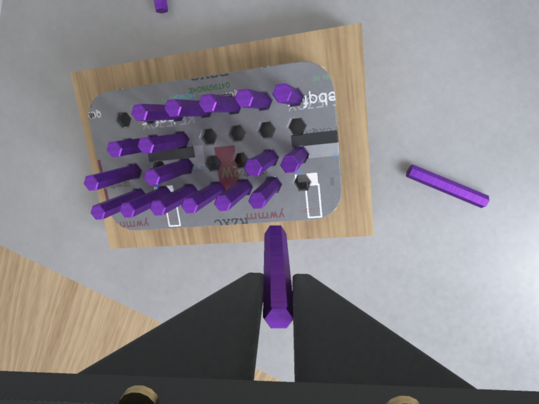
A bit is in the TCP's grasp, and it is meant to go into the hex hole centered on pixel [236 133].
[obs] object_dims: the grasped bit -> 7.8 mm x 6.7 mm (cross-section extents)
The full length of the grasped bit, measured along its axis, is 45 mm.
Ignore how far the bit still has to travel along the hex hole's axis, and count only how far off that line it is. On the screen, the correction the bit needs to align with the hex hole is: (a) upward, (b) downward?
(a) upward

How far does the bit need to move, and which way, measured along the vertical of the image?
31.4 mm toward the top

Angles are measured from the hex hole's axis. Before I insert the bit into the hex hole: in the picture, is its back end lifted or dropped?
Dropped

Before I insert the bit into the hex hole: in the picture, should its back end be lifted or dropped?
Lifted

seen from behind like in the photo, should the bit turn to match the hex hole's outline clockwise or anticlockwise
anticlockwise

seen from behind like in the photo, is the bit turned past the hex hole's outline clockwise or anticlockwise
clockwise

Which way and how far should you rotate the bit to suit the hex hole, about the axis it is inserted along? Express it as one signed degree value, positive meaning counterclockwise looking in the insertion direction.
+8°

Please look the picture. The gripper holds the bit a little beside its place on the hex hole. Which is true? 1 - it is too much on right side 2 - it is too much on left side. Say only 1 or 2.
1

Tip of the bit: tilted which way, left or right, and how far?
11° to the left

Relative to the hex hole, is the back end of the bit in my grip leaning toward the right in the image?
Yes
